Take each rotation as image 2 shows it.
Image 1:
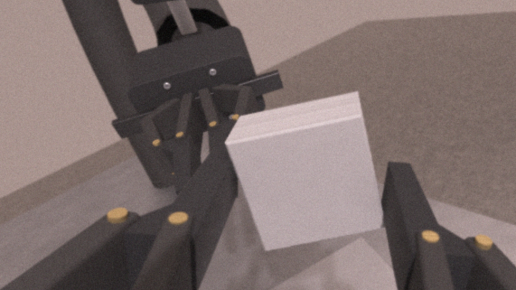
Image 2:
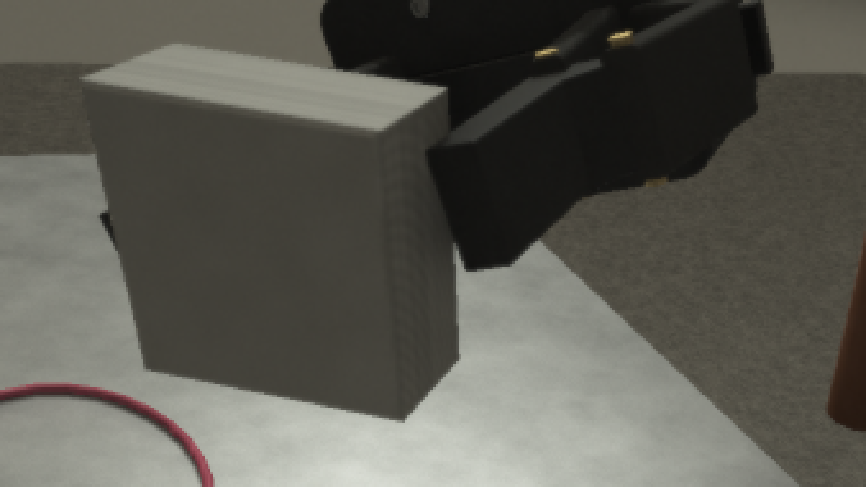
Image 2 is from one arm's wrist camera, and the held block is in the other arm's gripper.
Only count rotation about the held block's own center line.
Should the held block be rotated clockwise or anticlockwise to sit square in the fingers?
anticlockwise
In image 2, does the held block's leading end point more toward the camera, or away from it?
toward
